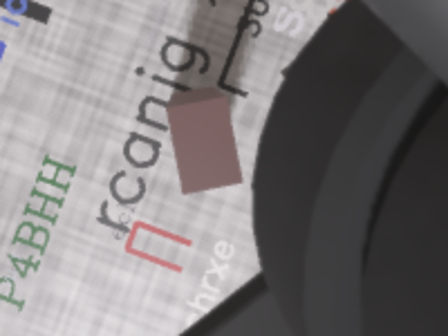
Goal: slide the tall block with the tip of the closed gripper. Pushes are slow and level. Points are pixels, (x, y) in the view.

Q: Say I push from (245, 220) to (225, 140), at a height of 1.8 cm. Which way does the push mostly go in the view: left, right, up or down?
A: up

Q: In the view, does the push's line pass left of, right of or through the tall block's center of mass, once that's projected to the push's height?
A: Right of it

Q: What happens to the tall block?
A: It slides, and turns counterclockwise by about 10° (seen from above).
